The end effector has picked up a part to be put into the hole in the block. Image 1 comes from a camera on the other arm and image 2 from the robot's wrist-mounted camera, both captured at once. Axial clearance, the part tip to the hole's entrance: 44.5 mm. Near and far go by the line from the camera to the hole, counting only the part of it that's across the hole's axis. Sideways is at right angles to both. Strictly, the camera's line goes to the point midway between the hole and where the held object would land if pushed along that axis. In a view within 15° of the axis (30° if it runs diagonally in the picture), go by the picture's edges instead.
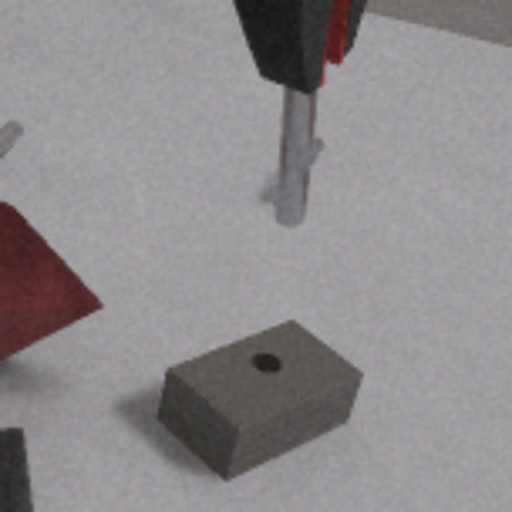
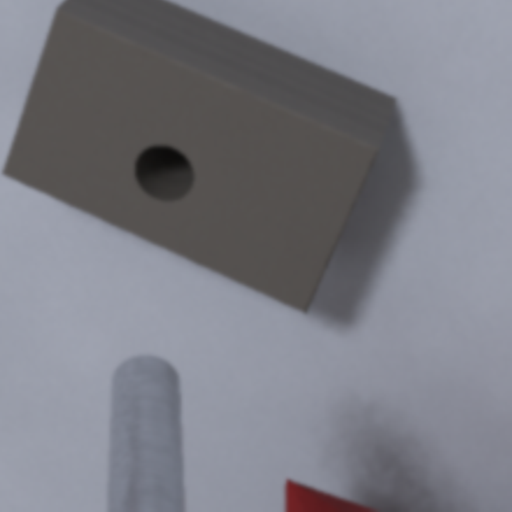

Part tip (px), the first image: (289, 219)
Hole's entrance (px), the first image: (266, 362)
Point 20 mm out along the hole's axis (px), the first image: (284, 294)
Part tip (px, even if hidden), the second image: (145, 379)
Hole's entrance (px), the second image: (164, 173)
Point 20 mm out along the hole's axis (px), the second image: (117, 249)
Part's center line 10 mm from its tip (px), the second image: (145, 443)
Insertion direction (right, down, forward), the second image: [0.31, -0.31, 0.90]
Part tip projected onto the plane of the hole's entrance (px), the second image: (245, 179)
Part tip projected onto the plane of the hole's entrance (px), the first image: (248, 383)
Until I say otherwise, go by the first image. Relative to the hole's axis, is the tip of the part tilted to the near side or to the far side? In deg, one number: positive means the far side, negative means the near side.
15
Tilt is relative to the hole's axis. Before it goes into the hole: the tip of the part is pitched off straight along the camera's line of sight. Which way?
Away from the lens
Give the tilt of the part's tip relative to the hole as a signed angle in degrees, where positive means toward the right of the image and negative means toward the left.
+6°
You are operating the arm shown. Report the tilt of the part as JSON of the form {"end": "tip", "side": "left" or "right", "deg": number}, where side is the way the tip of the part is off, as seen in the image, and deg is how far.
{"end": "tip", "side": "right", "deg": 6}
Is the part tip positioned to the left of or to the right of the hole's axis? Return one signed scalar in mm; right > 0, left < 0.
-2.8
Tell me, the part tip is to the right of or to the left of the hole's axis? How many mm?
2.8 mm left
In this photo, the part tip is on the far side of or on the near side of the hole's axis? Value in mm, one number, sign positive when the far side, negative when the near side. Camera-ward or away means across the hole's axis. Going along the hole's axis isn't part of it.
-10.1
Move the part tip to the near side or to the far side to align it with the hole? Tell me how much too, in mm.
10.1 mm to the far side
